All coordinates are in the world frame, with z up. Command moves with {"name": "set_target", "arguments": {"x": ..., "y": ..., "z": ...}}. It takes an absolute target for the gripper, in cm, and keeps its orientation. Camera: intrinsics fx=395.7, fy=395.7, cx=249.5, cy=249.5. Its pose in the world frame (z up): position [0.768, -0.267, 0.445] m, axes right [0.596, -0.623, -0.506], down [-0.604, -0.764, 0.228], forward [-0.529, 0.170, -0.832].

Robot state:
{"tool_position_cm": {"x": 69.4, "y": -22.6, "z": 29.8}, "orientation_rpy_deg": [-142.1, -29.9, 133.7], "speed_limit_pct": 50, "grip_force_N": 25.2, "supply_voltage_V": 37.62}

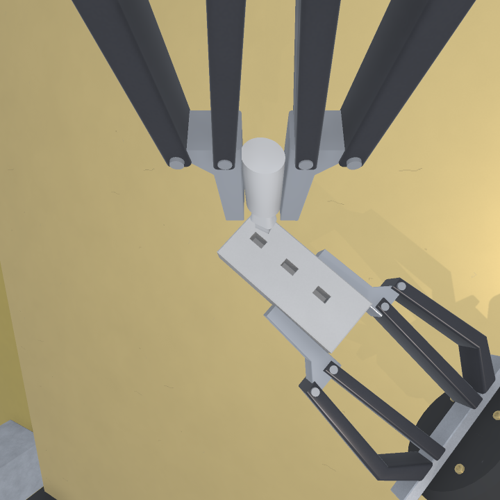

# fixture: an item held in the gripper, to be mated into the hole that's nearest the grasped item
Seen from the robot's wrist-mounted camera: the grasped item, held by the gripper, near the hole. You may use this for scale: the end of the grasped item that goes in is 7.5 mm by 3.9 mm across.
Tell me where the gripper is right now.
{"x": 69.4, "y": -22.6, "z": 29.8}
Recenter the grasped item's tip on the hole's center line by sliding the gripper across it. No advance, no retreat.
{"name": "set_target", "arguments": {"x": 69.1, "y": -22.6, "z": 30.0}}
